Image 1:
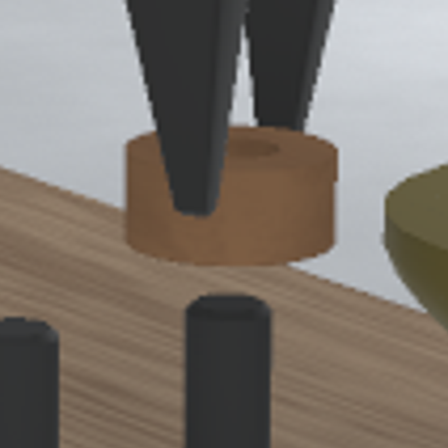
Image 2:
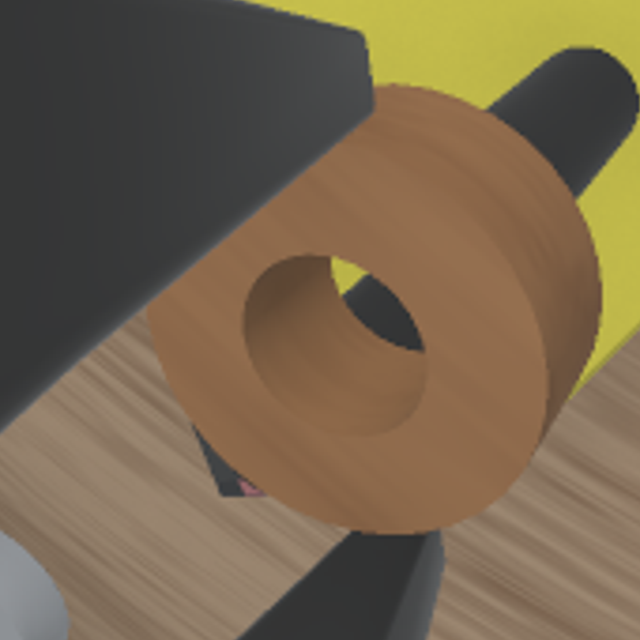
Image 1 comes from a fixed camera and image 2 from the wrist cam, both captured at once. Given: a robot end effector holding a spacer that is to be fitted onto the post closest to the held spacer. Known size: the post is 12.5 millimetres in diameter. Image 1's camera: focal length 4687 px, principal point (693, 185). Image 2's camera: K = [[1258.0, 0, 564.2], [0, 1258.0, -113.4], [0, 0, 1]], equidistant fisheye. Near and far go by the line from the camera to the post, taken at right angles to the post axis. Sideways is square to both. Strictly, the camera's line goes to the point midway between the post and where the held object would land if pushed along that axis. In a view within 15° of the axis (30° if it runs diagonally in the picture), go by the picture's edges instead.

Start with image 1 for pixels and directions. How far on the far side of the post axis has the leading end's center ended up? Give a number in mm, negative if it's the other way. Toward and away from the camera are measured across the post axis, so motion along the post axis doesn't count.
0.0
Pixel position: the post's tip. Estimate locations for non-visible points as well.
(228, 301)
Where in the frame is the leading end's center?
(229, 241)
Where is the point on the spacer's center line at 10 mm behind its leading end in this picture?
(231, 173)
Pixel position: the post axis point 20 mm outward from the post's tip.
(231, 165)
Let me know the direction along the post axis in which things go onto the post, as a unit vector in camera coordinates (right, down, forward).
[-0.04, 0.97, 0.23]
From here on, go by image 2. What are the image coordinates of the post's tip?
(453, 230)
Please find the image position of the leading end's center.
(411, 272)
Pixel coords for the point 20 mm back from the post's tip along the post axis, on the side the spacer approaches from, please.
(348, 333)
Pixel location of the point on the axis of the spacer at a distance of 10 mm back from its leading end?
(355, 326)
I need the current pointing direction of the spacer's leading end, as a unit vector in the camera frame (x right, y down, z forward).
[0.28, -0.11, 0.95]
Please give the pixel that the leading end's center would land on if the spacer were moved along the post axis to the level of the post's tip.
(453, 230)
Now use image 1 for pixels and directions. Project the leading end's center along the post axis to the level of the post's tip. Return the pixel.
(228, 301)
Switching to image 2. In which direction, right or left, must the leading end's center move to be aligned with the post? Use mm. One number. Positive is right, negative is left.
0.0
